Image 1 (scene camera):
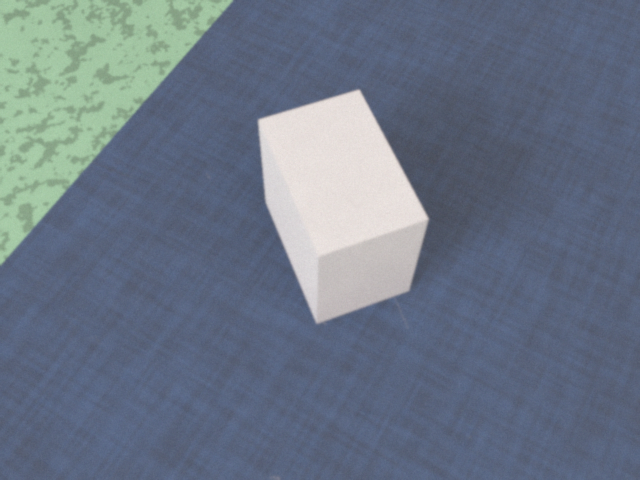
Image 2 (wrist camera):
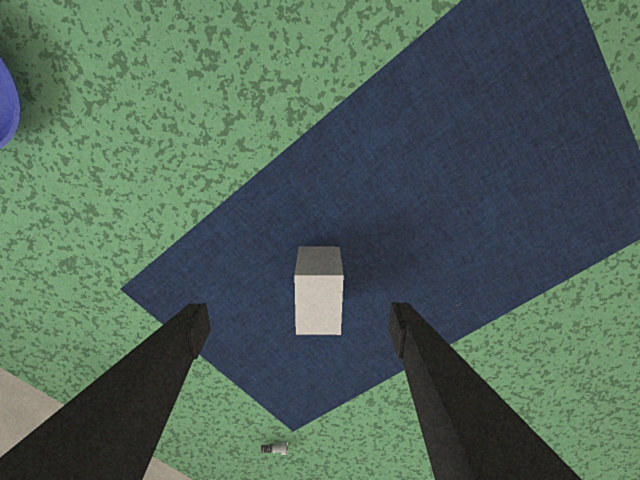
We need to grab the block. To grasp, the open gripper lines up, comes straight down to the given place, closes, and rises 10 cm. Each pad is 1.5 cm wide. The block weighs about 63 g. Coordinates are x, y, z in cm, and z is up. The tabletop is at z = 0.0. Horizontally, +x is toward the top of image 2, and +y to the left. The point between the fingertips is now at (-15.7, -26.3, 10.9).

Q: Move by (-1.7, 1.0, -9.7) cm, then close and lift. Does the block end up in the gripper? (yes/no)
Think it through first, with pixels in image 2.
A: Open fingertips: (239, 255) and (348, 254)
Their height above the table: 1.2 cm
Way in: clear.
The fingers overlap it by 3.3 cm from their tips.
Width at the pads: 3.2 cm
Once gripped, the pads press on it about 10° from head-on.
Weight: about 63 g
Center of mass: (318, 288), 2.2 cm horizontally from the middle of where it's gripped
The pads can hold that.
Answer: yes

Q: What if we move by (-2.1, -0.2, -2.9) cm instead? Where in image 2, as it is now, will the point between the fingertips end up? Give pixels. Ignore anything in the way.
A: (307, 315)

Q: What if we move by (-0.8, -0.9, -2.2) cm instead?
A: (319, 301)
